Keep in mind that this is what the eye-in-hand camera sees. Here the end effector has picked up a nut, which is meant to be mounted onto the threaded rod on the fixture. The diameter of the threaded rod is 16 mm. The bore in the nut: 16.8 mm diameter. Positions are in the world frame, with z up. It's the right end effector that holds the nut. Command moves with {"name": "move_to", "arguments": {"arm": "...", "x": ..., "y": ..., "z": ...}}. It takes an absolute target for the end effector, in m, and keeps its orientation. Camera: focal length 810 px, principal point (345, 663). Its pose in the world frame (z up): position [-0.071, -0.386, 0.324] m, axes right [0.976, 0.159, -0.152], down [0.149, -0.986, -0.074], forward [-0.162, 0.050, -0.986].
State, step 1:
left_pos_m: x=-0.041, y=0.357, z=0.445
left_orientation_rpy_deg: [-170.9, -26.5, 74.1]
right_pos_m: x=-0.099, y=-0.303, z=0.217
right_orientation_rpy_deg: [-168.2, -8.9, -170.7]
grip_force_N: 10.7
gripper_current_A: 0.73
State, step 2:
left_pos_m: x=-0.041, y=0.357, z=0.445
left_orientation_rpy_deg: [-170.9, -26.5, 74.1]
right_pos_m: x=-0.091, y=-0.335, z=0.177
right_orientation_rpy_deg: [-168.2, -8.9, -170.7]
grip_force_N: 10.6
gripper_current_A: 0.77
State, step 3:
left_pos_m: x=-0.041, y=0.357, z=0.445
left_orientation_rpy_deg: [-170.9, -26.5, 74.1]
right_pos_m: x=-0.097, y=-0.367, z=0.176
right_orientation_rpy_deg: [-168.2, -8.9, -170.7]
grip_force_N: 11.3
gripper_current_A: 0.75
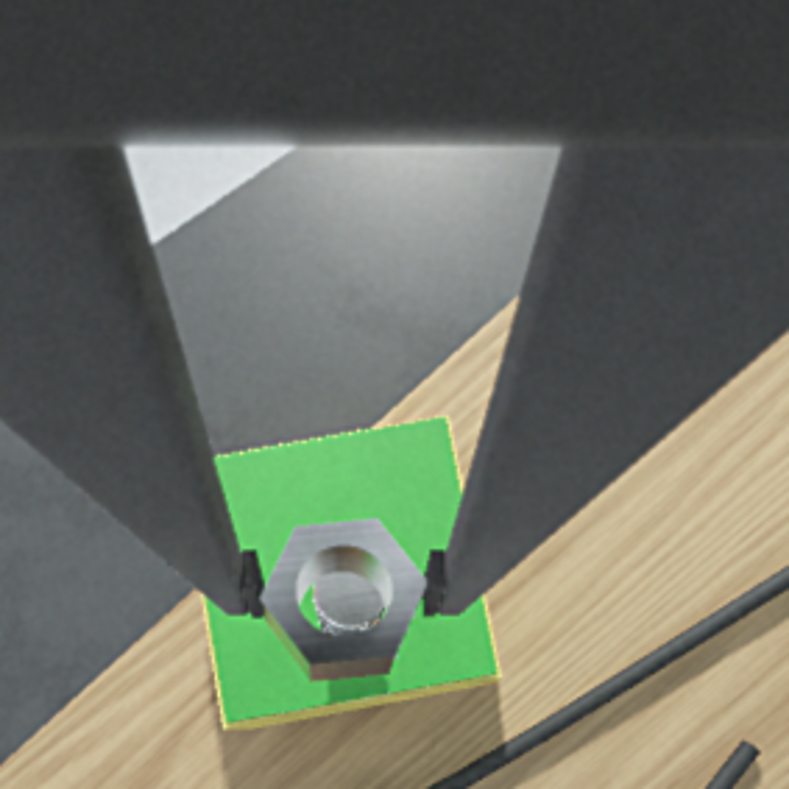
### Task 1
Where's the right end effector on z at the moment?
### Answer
0.176 m

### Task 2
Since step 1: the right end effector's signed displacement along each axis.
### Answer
x=0.002, y=-0.064, z=-0.041
